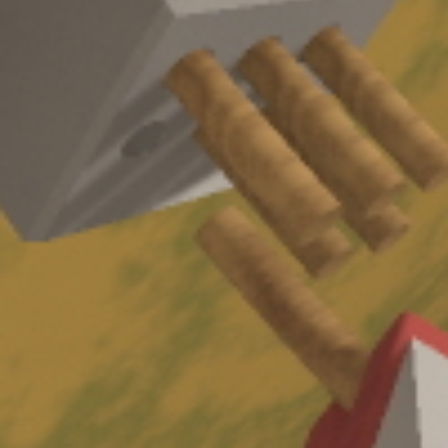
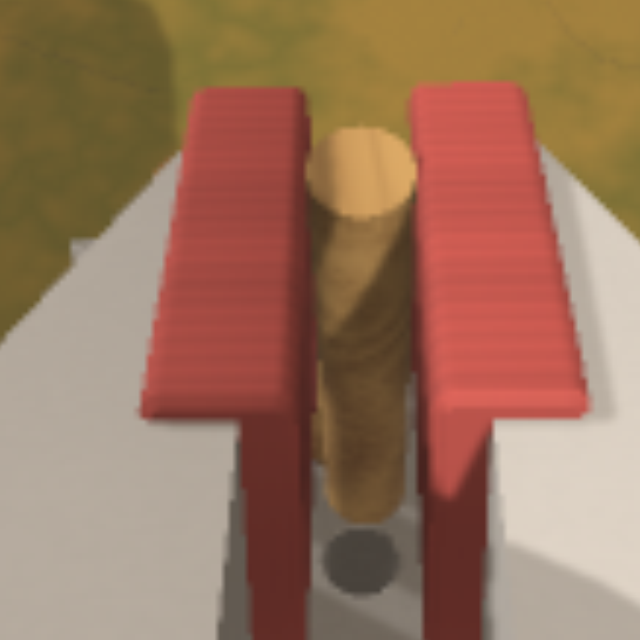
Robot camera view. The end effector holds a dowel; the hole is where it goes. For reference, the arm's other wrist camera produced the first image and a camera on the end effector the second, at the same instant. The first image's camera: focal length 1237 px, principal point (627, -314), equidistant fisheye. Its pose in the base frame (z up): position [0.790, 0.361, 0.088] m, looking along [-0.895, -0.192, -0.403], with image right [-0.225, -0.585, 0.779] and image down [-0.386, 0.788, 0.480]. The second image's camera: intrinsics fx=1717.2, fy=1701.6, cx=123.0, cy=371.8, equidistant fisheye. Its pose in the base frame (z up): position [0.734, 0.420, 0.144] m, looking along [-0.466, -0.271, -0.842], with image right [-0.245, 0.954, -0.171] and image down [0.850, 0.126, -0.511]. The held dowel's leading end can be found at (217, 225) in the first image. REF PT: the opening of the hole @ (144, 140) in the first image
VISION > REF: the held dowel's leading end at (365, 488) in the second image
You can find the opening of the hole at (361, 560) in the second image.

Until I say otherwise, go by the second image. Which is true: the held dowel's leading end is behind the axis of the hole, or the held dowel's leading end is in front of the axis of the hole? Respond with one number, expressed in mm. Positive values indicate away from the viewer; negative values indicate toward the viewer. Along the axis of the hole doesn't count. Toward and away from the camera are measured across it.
0
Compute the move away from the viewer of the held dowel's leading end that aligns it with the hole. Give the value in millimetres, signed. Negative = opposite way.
0
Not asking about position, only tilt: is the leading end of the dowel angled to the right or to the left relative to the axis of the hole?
Right
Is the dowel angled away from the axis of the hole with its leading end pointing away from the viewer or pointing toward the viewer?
Away
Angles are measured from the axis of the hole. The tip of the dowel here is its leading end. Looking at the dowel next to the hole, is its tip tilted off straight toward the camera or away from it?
Its tip is tilted off away from the camera.
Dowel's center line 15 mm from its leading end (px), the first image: (315, 335)
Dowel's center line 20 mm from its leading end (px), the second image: (364, 353)
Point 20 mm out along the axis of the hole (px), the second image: (382, 429)
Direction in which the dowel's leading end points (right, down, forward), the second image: [0.13, 0.46, 0.88]
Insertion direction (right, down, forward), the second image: [0.05, 0.53, 0.85]
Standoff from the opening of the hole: 12 mm
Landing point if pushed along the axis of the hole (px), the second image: (354, 563)
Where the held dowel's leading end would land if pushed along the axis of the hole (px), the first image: (145, 136)
